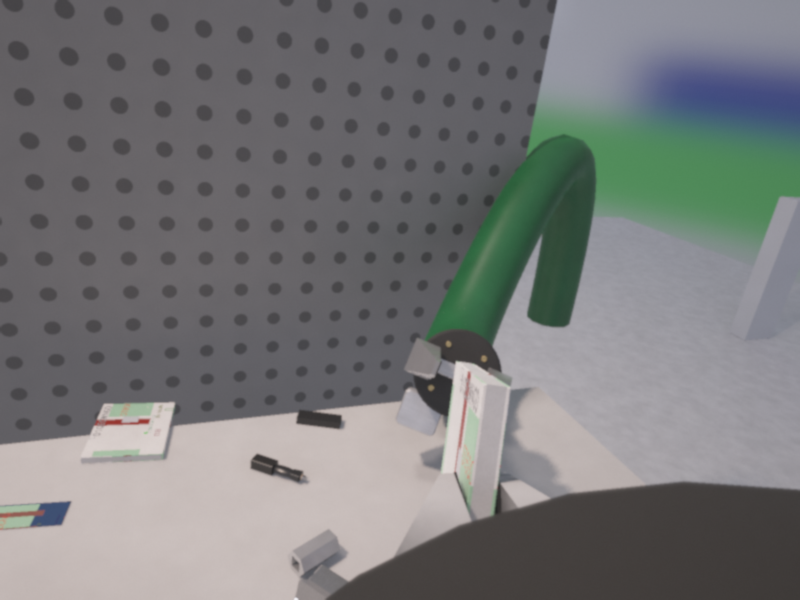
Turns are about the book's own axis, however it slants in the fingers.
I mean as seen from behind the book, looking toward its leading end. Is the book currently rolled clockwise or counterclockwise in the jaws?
Clockwise
